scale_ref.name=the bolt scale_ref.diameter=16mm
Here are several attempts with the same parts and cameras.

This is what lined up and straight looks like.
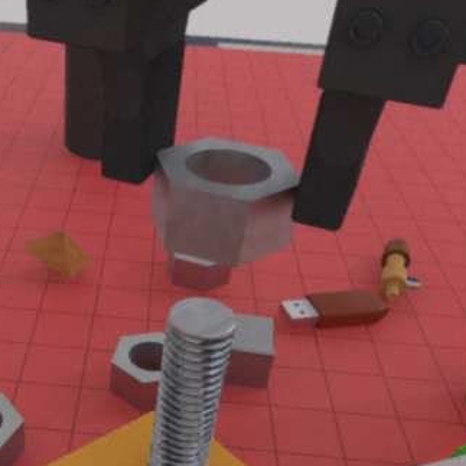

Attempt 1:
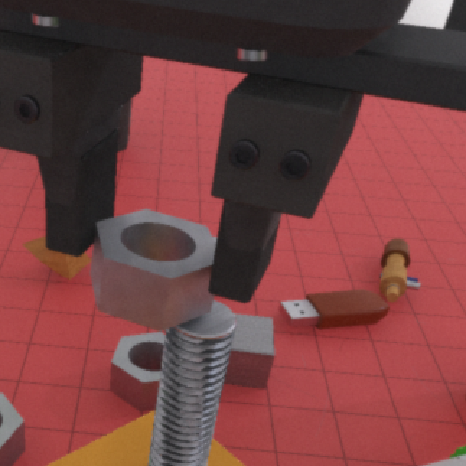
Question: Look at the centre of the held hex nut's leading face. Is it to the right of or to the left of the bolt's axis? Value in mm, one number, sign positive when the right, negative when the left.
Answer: -12.8
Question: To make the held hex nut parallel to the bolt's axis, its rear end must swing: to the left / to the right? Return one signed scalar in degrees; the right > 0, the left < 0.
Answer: -3.7
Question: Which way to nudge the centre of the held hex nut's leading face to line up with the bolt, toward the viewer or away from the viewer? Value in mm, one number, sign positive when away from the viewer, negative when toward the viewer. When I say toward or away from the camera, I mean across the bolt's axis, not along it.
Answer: -3.7
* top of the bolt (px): [202, 315]
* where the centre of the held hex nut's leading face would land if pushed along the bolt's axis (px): [148, 299]

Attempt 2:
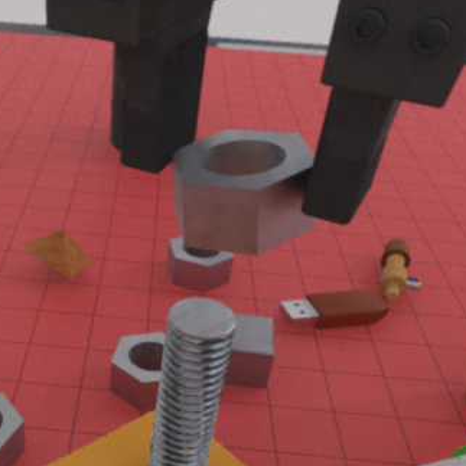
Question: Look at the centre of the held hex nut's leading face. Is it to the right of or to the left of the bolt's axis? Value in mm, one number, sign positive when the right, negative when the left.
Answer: 4.5
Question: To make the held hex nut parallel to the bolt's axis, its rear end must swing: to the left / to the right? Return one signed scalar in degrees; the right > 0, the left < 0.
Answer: 9.8
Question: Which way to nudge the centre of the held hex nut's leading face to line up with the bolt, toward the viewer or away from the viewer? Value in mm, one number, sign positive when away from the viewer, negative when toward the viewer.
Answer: -3.5
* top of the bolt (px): [202, 315]
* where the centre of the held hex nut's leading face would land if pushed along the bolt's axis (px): [224, 310]

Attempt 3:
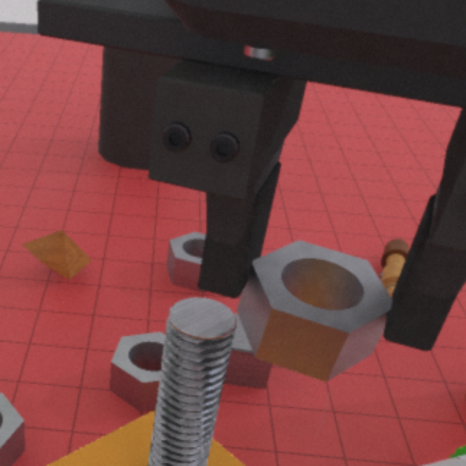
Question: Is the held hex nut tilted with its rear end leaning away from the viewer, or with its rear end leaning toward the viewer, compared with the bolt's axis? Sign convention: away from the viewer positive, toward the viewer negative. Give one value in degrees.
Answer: -4.6
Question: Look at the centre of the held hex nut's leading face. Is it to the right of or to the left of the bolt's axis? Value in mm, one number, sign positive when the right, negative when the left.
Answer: 21.8
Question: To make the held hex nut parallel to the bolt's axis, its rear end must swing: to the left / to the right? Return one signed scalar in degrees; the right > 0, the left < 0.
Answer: -3.8
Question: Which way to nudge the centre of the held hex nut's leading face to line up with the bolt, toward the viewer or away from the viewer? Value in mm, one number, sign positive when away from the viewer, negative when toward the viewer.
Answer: 1.7
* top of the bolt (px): [202, 315]
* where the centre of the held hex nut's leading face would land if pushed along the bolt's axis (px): [300, 340]

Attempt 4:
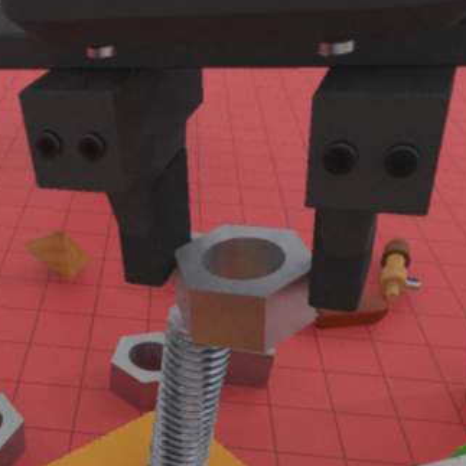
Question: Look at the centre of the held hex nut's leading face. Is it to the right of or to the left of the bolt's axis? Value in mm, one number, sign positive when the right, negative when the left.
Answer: 8.5
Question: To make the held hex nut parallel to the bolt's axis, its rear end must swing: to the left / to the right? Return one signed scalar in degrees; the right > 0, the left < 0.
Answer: 9.9
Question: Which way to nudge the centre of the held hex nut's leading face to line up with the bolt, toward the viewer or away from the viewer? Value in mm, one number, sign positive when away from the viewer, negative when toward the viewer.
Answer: 3.8
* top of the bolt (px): [202, 315]
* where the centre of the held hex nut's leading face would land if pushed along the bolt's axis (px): [238, 332]

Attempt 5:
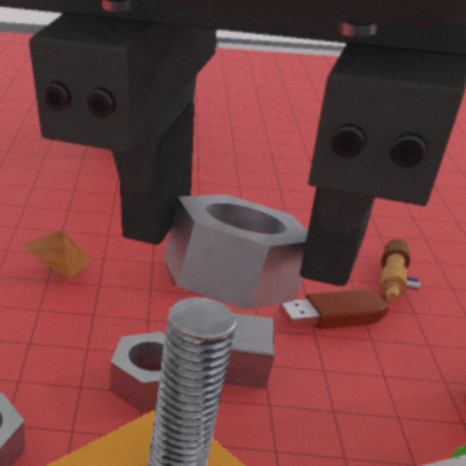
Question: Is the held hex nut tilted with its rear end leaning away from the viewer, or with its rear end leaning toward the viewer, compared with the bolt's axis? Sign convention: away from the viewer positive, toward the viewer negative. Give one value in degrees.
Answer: 10.2
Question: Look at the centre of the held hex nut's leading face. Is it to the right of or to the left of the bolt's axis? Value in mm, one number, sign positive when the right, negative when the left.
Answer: 3.7
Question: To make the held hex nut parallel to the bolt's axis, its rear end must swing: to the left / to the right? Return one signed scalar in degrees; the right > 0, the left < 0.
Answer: -6.4
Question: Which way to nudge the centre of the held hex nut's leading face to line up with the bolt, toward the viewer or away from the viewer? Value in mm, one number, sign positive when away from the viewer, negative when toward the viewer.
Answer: 1.0
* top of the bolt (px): [202, 315]
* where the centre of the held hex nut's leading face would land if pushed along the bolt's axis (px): [218, 320]

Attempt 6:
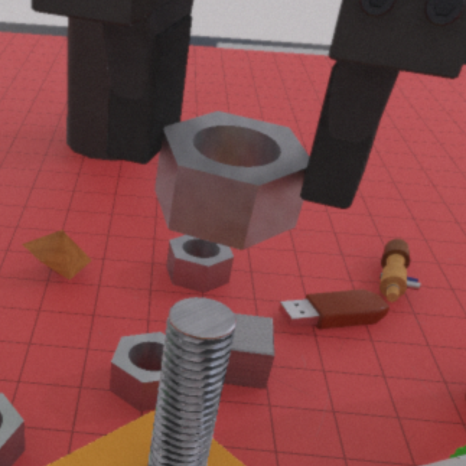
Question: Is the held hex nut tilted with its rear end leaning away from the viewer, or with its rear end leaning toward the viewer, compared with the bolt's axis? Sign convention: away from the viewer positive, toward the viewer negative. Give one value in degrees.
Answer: -4.3
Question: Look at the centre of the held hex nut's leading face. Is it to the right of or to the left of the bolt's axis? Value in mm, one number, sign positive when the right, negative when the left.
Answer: 0.4
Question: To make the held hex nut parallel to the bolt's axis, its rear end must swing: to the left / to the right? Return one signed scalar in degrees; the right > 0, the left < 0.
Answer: -1.9
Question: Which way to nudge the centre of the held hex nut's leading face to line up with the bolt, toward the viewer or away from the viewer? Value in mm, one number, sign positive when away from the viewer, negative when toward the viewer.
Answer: -1.6
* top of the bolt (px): [202, 315]
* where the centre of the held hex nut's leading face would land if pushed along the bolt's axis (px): [205, 312]

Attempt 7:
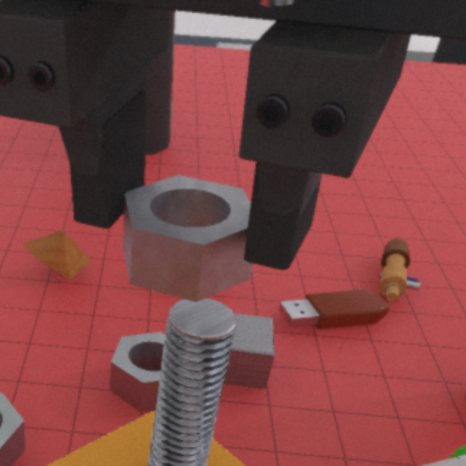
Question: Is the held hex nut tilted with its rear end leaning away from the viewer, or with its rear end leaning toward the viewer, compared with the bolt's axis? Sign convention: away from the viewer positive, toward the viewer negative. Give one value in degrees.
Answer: -1.7
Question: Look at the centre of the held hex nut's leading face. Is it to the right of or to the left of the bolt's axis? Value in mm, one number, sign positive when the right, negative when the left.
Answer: -5.8
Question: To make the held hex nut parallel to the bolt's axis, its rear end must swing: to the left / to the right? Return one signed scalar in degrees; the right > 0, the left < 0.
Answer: 1.8
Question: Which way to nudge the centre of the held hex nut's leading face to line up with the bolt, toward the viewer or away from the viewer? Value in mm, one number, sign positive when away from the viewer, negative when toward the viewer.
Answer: -3.0
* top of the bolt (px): [202, 315]
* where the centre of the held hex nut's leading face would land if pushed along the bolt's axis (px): [178, 304]
